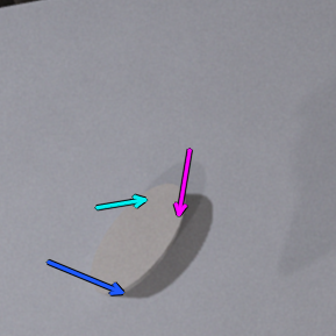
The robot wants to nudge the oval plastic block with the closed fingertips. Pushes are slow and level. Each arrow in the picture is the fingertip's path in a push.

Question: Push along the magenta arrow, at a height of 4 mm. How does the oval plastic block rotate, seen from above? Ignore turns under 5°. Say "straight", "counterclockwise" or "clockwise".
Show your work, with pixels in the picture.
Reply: The push goes from (189, 150) to (179, 214).
In the picture, it goes mostly down.
The center of mass is at (139, 240).
The push's line passes right of the center of mass.
Pushing down, right of the center of mass, turns it clockwise.
Answer: clockwise
